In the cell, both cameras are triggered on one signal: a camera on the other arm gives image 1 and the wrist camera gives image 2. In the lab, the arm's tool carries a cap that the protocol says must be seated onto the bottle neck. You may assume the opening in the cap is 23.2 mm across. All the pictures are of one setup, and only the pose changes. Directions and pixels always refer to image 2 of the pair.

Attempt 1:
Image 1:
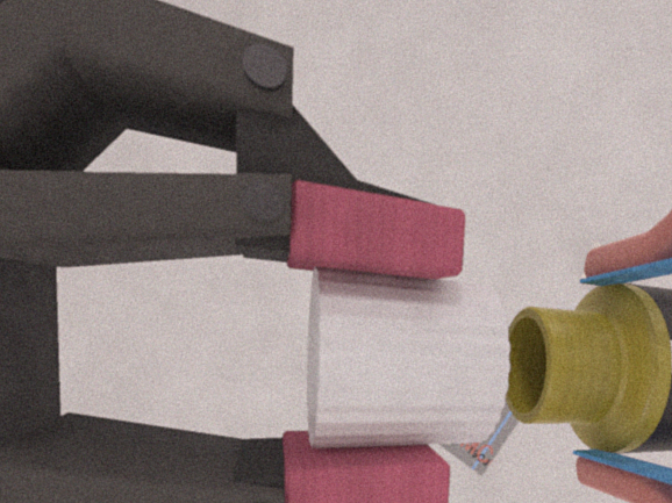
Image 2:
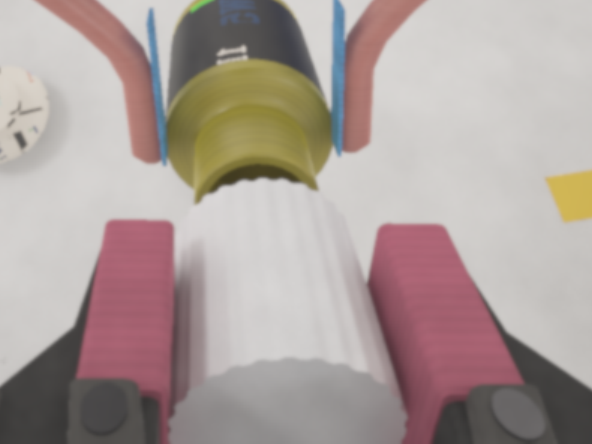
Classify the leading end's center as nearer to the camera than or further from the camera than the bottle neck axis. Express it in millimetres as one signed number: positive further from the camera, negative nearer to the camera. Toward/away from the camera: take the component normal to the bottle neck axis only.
0.0
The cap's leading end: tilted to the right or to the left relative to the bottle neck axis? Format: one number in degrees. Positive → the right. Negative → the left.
0
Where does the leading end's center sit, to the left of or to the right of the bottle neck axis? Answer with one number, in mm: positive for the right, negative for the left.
0.0
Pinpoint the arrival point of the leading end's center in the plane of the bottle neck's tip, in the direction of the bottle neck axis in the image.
(257, 204)

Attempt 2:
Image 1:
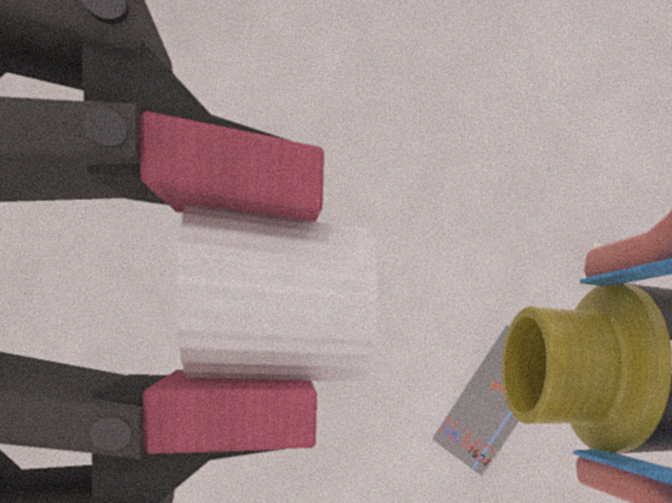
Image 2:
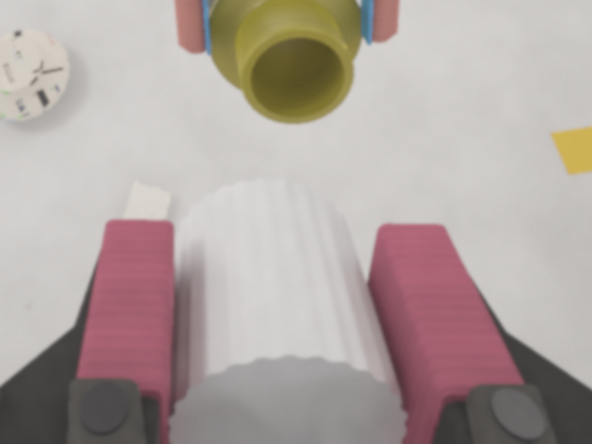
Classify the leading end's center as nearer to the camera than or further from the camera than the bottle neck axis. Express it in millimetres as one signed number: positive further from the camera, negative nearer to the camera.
12.2
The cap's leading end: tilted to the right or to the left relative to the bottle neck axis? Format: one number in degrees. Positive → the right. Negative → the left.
0
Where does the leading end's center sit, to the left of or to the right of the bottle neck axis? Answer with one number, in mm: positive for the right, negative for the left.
-11.6
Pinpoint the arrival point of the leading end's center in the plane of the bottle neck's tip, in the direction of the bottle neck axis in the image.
(249, 139)
